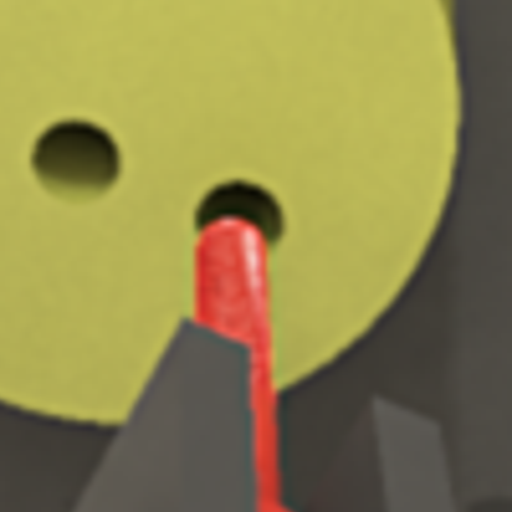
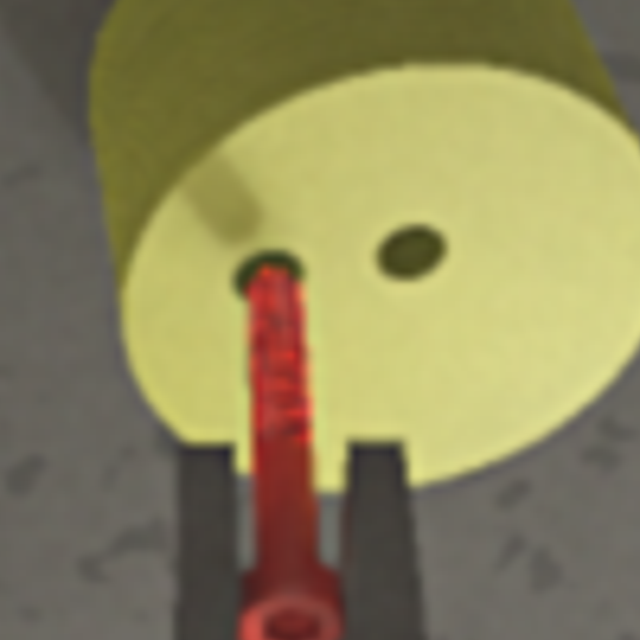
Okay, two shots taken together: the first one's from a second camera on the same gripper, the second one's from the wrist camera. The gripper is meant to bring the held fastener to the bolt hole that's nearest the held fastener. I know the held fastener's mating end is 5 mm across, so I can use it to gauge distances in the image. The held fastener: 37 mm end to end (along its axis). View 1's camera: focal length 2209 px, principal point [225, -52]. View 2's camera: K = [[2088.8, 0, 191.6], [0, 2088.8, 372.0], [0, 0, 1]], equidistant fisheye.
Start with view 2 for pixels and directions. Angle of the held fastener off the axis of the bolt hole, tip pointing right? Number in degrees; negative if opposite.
7
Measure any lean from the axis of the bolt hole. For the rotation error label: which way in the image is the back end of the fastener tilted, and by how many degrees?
Left, 7°
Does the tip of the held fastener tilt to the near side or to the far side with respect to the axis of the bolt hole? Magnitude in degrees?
Far side, 5°
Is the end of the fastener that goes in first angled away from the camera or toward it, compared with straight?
away
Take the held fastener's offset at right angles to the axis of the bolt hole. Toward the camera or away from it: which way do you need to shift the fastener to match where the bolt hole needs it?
Away
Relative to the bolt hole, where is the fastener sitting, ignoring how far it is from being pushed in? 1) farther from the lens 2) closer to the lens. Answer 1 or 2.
2
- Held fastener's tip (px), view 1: [230, 251]
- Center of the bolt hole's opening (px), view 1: [239, 222]
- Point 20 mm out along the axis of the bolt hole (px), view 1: [213, 347]
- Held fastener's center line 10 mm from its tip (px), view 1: [232, 328]
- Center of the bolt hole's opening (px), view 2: [269, 277]
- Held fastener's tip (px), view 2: [275, 293]
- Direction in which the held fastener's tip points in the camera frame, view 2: [0.00, -0.65, 0.76]
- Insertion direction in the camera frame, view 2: [-0.13, -0.68, 0.72]
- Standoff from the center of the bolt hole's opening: 3 mm
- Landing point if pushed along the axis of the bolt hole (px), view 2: [268, 269]
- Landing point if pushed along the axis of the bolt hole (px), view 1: [233, 234]
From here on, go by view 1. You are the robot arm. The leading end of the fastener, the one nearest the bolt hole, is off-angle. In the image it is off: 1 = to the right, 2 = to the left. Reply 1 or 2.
2
